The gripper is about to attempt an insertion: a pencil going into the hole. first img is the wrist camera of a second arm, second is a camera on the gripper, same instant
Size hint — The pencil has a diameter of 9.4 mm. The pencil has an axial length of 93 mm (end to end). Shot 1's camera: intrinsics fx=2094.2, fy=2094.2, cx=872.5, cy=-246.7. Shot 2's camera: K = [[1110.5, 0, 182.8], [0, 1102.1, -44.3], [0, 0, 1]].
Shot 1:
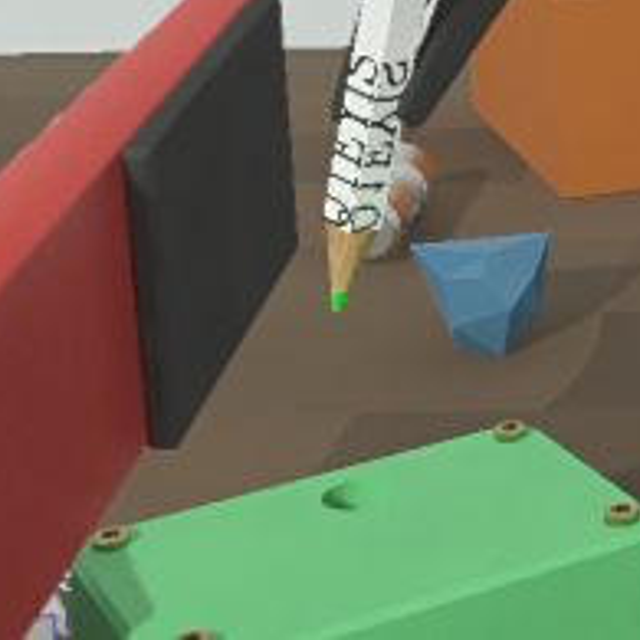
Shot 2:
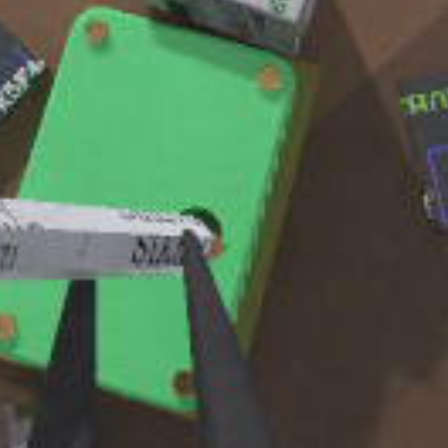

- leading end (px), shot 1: [336, 309]
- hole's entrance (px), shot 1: [357, 494]
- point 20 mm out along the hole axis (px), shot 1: [351, 358]
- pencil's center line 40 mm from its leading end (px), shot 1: [383, 64]
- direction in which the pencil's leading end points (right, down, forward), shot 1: [-0.23, 0.93, 0.28]
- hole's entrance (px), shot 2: [196, 233]
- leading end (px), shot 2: [225, 247]
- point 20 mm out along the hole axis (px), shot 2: [188, 231]
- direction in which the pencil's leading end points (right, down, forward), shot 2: [0.40, 0.24, 0.88]
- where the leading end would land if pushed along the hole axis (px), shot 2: [231, 248]
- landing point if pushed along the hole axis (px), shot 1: [343, 476]
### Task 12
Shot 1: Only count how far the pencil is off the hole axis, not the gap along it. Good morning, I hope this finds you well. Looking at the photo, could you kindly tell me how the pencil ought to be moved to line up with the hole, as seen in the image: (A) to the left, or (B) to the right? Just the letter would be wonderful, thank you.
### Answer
B
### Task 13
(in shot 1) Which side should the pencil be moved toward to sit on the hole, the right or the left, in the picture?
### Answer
right
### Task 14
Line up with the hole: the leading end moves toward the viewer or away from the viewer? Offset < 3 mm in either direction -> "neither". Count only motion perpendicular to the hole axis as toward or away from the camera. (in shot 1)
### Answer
toward
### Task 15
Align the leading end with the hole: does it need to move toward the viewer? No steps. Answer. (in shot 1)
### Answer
yes
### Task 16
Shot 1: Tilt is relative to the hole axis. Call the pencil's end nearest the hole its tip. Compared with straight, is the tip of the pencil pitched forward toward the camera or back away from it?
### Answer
The tip is pitched back away from the camera.
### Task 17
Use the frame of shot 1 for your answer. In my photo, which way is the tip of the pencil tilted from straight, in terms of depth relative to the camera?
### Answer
Away from the camera
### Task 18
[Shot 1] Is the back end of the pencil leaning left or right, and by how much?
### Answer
Right, 11.1°
